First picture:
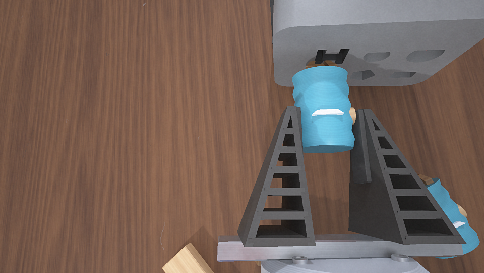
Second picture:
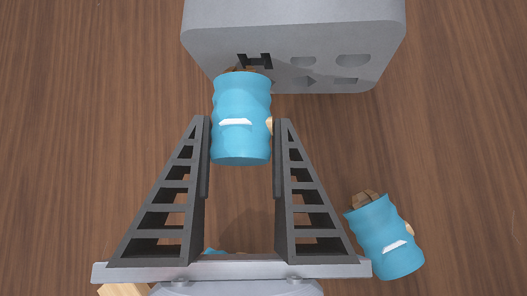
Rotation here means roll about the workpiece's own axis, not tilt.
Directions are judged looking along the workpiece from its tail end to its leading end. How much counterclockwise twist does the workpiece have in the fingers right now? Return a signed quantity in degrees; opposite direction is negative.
12
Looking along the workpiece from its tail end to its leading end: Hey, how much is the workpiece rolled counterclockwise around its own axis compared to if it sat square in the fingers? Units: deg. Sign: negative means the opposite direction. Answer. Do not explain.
12
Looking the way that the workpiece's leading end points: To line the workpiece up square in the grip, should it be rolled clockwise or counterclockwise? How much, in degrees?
Clockwise, 12°
